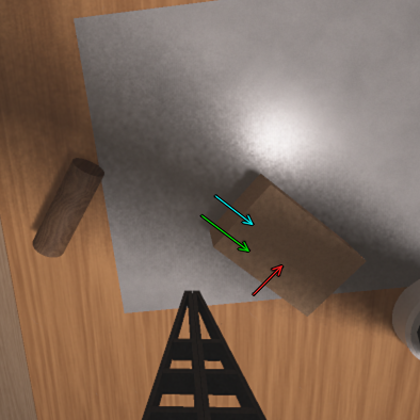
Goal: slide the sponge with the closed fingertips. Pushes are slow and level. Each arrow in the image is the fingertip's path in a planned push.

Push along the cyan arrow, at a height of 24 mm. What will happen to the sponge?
It slides along with almost no turn.
